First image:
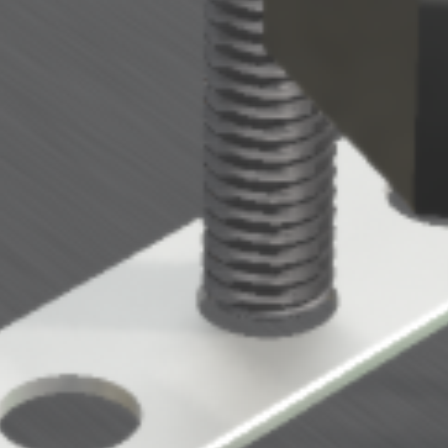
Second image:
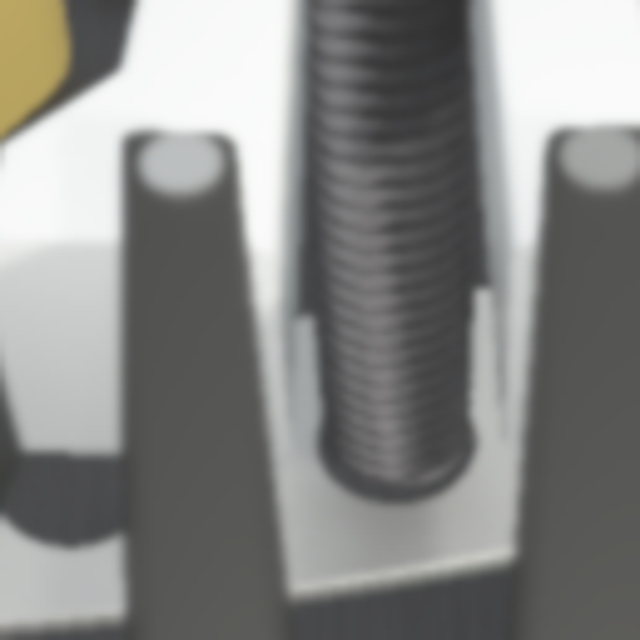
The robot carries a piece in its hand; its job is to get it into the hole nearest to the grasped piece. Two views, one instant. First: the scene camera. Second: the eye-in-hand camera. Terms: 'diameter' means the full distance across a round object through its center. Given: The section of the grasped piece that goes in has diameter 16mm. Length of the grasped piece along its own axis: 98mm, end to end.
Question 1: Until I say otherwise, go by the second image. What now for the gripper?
It's lined up and straight, so slide it straight in.

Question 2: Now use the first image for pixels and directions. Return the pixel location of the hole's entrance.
(267, 299)

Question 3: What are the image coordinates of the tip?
(267, 287)

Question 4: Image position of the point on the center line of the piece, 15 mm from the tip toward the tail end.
(269, 179)

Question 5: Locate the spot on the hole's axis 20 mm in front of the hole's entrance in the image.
(268, 154)

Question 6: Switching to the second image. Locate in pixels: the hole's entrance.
(396, 439)

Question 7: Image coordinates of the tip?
(396, 430)

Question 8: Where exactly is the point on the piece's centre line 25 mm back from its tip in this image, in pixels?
(393, 284)

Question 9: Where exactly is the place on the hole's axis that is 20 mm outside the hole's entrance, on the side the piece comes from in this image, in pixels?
(394, 326)

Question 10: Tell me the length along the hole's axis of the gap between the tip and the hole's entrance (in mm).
1.7

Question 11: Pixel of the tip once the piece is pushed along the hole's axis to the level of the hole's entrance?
(396, 439)

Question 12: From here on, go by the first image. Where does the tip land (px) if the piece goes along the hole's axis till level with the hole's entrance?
(267, 299)
